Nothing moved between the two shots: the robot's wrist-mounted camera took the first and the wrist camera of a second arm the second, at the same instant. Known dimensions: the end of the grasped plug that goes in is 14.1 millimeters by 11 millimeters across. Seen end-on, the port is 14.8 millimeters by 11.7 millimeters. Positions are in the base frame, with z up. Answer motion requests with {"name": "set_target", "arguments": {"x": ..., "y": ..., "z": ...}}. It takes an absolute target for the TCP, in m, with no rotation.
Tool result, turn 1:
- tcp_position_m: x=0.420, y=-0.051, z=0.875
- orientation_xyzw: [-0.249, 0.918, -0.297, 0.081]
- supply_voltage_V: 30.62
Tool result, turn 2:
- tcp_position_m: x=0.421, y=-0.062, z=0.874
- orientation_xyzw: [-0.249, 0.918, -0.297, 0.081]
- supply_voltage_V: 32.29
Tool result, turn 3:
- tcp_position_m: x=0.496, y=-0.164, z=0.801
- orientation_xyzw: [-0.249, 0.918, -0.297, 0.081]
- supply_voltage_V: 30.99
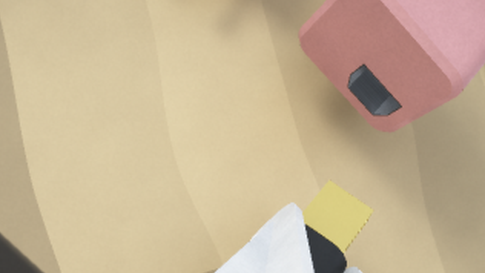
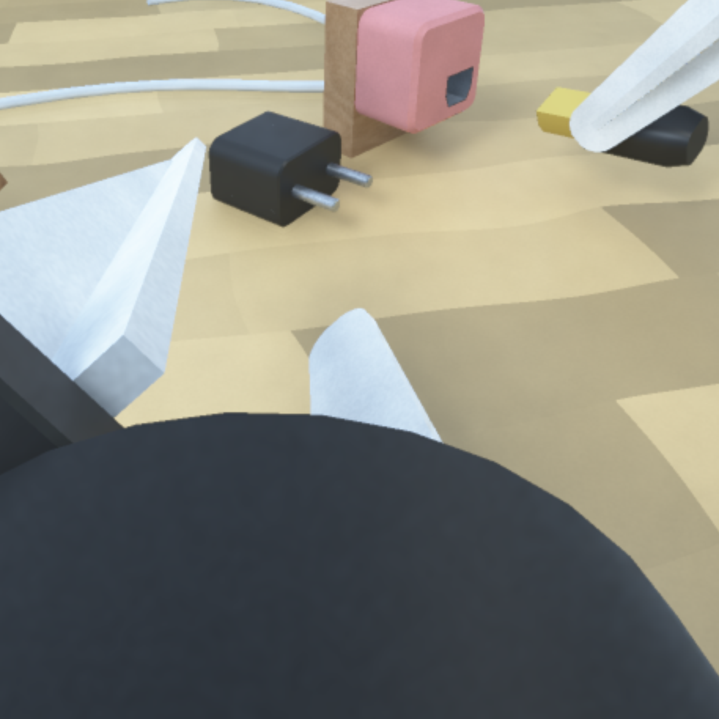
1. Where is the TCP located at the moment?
x=0.496, y=-0.164, z=0.801

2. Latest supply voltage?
30.99 V

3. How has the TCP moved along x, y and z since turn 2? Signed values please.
x=0.075, y=-0.102, z=-0.073

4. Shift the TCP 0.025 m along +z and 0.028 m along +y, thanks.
{"name": "set_target", "arguments": {"x": 0.496, "y": -0.136, "z": 0.826}}
